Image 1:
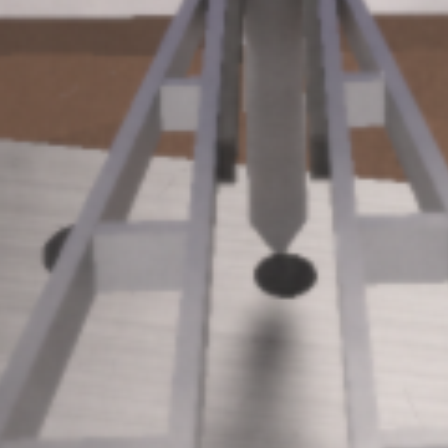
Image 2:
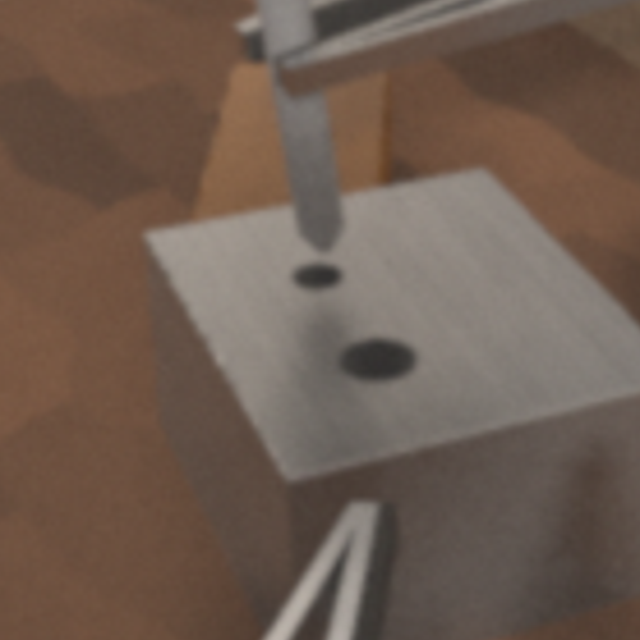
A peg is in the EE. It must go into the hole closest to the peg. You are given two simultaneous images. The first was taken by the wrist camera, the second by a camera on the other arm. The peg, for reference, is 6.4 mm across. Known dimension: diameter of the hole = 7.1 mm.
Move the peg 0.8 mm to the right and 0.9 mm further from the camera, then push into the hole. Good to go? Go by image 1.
No. Swing the peg's tail end 3° to the right and 8° nearer to the camera, pivoting on its lower end. Then make that move, and push it straight in.

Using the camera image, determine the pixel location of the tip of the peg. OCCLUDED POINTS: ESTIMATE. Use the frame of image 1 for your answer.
(278,249)

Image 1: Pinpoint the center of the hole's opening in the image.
(285,275)

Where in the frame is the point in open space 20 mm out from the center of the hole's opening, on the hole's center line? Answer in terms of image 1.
(289,122)

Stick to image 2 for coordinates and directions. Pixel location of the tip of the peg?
(325,250)

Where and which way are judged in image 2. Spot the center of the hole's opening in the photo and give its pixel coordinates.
(317,276)

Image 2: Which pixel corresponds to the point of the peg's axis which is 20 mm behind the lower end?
(304,124)

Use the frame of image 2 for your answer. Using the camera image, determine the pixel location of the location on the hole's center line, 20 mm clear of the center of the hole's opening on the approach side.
(312,144)

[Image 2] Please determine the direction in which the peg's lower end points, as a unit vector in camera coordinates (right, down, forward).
[0.06, 0.83, 0.55]

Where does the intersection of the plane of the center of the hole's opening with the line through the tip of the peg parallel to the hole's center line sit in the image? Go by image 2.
(326,277)

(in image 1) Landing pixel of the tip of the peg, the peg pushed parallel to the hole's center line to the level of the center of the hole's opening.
(277,280)

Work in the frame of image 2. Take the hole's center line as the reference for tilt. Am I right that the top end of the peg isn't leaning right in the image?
Yes

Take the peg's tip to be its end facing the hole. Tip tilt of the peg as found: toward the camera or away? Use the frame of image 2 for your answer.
As found, the tip is tilted 6° away from the camera.

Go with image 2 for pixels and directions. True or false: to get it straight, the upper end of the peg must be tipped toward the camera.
False
